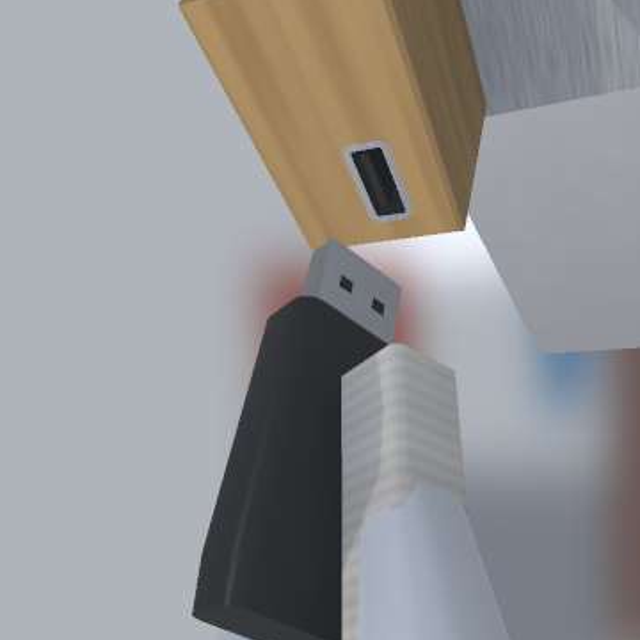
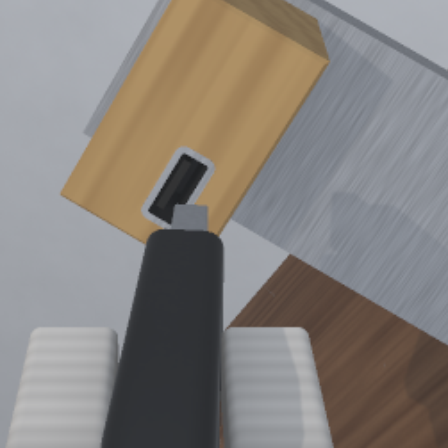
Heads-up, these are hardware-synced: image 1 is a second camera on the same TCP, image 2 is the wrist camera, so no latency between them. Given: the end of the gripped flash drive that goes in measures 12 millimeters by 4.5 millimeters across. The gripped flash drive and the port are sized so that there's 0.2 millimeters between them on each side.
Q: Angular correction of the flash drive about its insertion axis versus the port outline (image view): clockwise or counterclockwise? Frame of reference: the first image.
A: clockwise
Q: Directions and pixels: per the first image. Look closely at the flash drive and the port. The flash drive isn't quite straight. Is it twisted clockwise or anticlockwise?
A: anticlockwise
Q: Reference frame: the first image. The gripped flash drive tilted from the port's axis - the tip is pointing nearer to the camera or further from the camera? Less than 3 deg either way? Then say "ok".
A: ok
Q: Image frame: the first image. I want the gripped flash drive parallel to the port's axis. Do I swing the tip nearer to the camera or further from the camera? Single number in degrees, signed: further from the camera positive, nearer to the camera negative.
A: -1.0
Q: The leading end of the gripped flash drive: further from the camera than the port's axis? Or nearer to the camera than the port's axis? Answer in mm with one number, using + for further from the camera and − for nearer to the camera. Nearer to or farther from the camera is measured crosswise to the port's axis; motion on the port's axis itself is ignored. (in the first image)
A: -4.7
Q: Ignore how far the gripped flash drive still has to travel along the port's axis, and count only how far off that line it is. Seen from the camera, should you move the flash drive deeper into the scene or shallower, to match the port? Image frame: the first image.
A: Deeper
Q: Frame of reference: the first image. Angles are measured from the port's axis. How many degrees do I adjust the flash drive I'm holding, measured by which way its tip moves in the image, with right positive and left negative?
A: 1.8°
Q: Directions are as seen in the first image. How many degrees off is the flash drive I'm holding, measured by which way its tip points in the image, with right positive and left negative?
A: -1.8°
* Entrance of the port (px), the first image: (379, 183)
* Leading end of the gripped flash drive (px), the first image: (358, 269)
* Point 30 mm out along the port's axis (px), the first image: (337, 343)
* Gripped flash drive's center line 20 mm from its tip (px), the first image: (330, 396)
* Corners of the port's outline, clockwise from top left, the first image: (349, 152), (380, 146), (406, 212), (377, 216)
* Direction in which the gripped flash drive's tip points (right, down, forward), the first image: [0.17, -0.86, 0.49]
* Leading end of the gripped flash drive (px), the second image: (191, 244)
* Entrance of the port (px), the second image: (177, 189)
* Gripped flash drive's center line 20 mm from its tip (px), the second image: (179, 339)
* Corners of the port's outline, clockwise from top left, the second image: (183, 152), (209, 166), (172, 226), (147, 211)
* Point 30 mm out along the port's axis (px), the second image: (151, 293)
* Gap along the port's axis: 21.2 mm
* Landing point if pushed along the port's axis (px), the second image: (203, 178)
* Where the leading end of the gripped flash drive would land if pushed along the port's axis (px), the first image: (386, 158)
